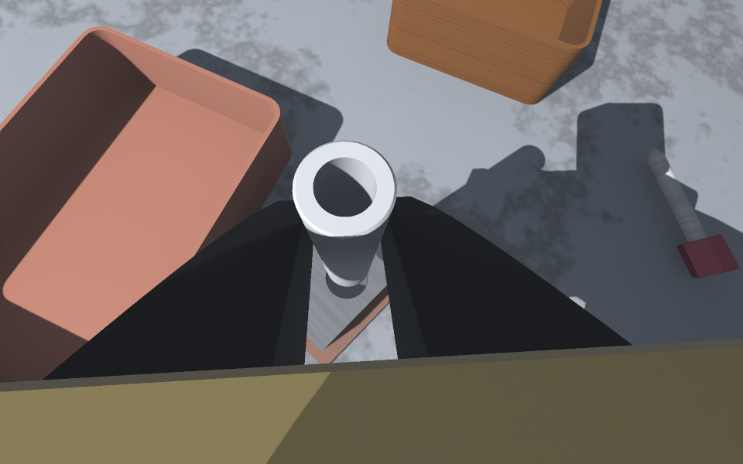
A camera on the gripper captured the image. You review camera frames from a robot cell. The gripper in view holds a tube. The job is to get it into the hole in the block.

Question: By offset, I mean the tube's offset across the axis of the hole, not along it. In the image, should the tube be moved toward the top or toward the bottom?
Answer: Bottom
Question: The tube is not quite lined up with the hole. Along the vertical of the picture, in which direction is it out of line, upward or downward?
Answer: Upward
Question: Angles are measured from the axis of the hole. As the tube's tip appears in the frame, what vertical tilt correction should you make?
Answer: Tip tilted down
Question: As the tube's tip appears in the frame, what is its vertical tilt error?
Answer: Tip tilted up
